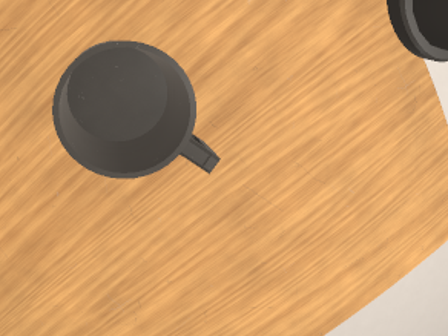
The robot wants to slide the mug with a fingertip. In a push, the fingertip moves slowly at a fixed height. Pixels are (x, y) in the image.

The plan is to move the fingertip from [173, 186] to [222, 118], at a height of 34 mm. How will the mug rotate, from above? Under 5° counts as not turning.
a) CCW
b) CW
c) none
a
